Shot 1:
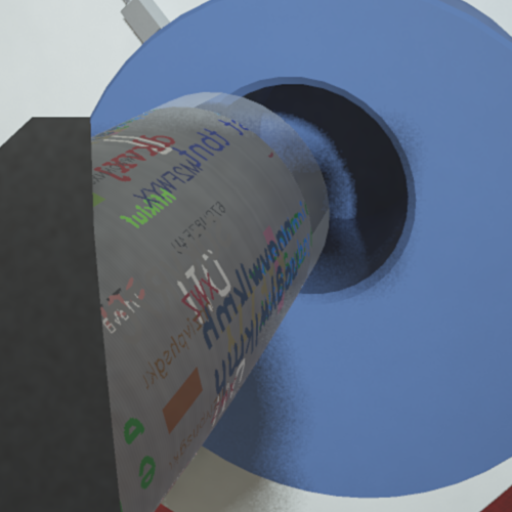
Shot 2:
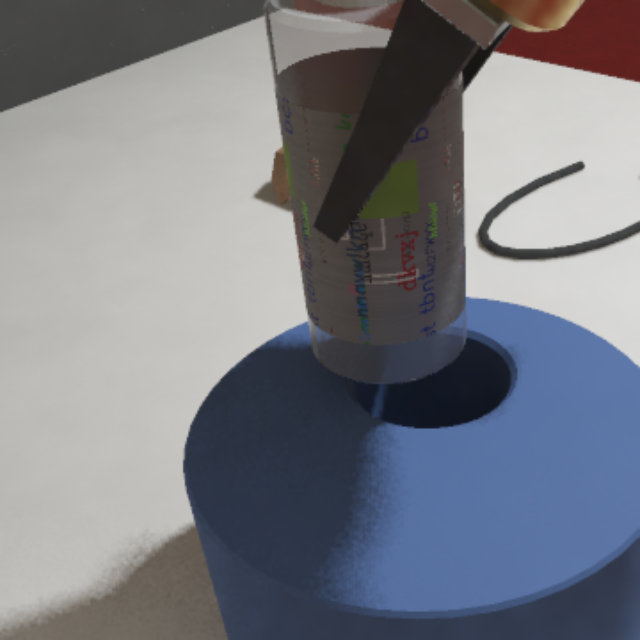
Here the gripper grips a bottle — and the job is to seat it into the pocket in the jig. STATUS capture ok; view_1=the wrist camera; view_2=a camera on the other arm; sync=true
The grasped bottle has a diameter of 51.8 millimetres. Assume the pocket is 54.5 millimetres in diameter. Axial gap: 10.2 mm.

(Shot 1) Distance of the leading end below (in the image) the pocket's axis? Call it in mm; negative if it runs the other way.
0.0
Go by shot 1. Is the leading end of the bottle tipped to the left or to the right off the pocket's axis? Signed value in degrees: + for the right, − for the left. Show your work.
Leading end at [222, 200]
30 mm back along its center line: [160, 256]
If it were straight, that would be at [160, 256]
The difference has a component of 0.0 px to the right
At about 4.81 px/mm, that's 0.0 / 4.81 = 0.0 mm
Its back end leans asin(0.0 / 30) = 0° that way
=> 0
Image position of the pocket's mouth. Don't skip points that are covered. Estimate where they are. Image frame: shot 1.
[294, 198]
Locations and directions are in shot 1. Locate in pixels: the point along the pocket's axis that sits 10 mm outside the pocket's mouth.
[281, 214]
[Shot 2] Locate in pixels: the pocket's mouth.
[431, 373]
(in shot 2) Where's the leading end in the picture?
[389, 341]
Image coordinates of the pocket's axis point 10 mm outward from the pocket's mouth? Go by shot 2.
[430, 349]
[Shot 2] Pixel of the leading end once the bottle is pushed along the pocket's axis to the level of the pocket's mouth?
[391, 365]
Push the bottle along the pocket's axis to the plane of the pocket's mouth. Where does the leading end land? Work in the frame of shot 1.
[238, 185]
